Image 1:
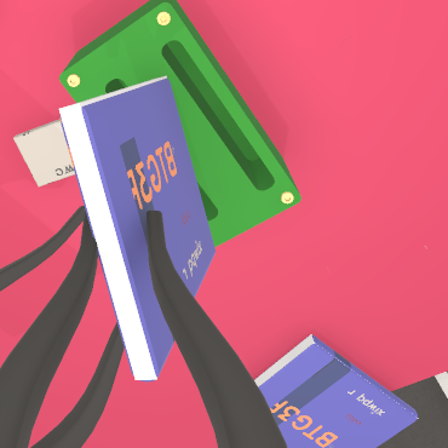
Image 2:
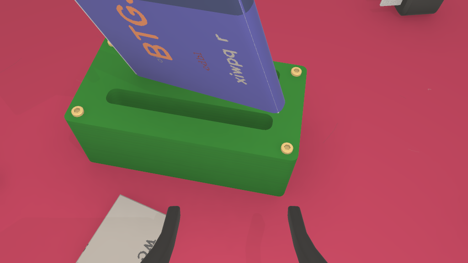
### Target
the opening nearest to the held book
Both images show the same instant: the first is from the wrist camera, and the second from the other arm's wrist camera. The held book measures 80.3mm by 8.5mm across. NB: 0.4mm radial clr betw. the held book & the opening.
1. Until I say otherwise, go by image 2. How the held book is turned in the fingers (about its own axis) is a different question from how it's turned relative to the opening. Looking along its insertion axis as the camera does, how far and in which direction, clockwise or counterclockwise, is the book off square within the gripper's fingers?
It's 16° counterclockwise off square in the fingers.
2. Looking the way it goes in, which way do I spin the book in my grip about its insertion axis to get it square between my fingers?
Clockwise
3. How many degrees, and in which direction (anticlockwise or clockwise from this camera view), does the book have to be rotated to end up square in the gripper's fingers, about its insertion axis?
16°, clockwise
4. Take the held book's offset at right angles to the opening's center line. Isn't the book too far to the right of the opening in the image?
Yes
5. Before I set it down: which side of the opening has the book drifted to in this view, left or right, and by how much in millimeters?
Right, 8.0 millimeters
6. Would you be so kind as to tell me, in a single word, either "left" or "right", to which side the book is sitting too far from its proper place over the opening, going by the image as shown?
right
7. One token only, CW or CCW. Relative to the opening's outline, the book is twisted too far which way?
CW
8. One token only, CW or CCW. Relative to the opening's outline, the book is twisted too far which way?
CW
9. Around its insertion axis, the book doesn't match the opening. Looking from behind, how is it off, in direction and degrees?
Clockwise by 17°
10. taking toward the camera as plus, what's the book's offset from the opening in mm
-4.1 mm
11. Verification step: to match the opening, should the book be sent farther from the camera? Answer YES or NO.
NO
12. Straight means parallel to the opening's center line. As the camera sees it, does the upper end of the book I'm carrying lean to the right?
No
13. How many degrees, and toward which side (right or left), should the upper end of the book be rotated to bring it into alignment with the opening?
19° to the right
